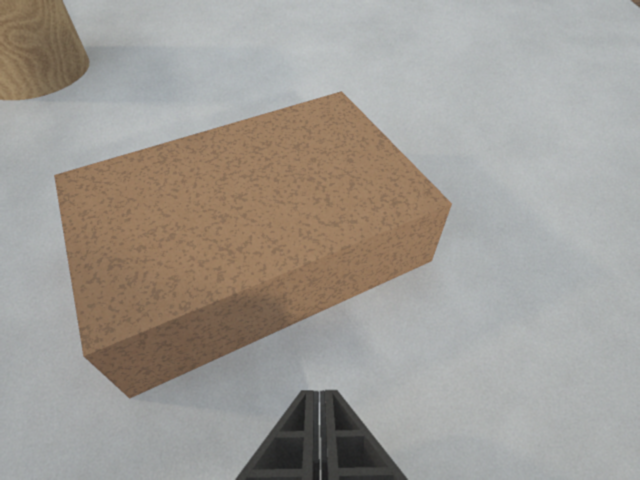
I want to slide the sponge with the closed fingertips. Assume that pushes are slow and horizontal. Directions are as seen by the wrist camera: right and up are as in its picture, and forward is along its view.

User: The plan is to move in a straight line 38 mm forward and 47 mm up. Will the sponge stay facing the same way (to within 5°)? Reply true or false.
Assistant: false
